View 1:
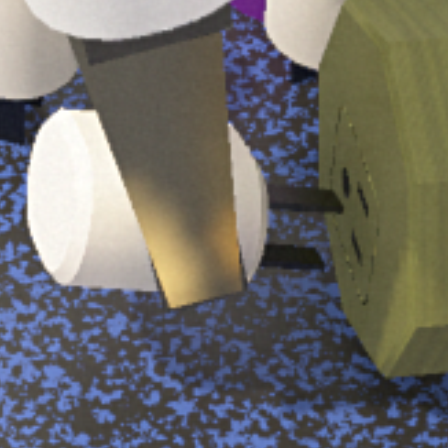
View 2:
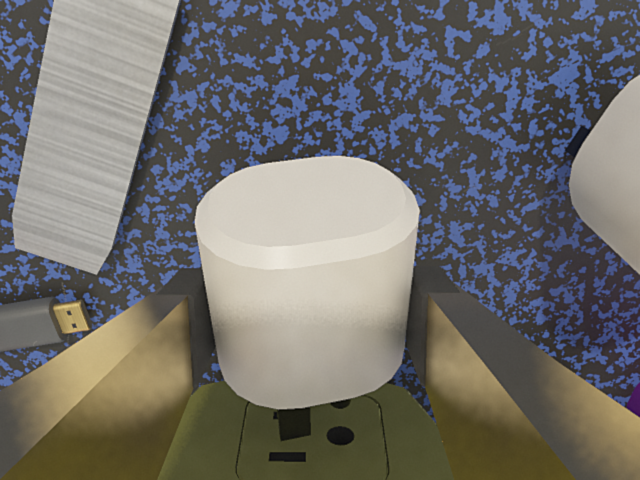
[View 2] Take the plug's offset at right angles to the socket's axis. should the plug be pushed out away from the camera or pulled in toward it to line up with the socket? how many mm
pulled in toward the camera, 2.3 mm
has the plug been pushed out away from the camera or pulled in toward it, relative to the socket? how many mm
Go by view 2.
pushed out away from the camera, 2.3 mm
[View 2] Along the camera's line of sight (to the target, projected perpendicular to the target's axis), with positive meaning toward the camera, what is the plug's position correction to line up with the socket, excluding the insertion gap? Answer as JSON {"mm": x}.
{"mm": 2.3}
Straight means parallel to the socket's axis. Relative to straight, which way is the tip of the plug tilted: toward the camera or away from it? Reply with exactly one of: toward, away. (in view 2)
away
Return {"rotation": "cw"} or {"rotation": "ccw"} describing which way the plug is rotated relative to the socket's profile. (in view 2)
{"rotation": "ccw"}
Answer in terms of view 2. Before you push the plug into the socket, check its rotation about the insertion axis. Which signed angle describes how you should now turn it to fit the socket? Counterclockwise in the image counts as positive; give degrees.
-13°
